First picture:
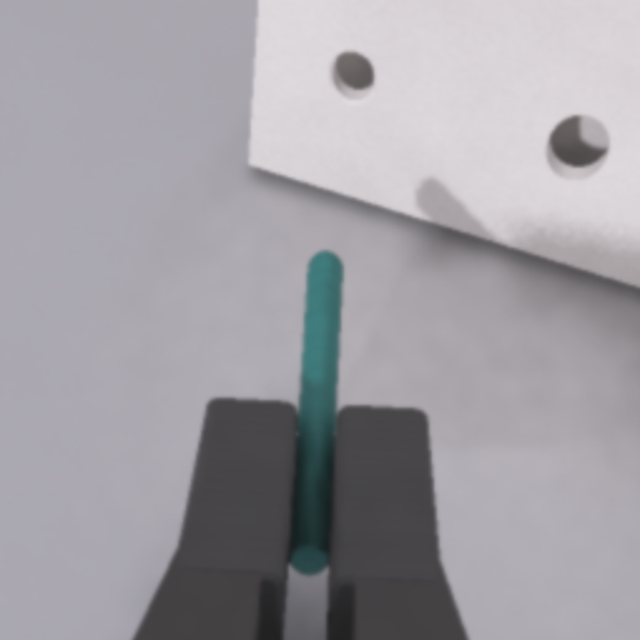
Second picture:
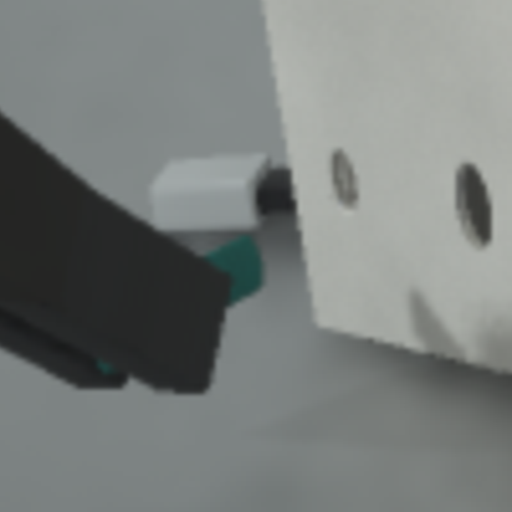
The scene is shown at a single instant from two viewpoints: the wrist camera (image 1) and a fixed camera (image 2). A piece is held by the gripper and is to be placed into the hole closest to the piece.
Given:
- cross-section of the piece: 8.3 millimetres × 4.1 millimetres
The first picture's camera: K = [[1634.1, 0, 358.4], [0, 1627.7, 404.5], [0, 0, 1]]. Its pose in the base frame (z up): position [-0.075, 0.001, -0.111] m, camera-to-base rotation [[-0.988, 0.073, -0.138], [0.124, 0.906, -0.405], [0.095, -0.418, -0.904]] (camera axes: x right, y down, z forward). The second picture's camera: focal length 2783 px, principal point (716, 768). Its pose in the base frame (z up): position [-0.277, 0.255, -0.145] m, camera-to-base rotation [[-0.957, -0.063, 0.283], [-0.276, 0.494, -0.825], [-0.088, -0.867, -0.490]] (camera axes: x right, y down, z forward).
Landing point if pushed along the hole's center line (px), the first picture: (383, 112)
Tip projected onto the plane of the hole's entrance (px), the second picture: (367, 215)
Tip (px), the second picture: (251, 262)
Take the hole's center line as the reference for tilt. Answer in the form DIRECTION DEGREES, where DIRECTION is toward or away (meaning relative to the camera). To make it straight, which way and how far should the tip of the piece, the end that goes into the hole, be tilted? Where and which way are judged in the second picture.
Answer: toward 14.5
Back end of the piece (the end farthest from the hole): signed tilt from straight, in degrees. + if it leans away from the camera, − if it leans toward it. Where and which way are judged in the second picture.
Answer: -14.5°
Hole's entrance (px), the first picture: (352, 78)
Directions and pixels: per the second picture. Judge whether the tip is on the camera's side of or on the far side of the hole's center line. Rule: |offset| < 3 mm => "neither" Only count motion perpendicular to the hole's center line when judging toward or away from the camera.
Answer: neither
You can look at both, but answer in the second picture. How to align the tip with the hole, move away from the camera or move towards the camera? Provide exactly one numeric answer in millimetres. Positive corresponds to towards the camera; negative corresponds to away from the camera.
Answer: -2.3
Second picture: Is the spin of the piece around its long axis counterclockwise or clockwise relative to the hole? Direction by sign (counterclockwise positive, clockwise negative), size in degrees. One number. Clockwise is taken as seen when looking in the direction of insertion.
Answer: 3.1
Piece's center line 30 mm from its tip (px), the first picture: (311, 514)
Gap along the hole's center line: 22.6 mm
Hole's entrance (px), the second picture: (342, 180)
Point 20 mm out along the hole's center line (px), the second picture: (240, 221)
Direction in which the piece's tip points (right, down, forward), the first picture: [0.04, -0.89, 0.46]
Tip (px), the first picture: (325, 269)
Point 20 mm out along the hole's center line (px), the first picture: (298, 217)
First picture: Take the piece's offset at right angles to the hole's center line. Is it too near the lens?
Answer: No
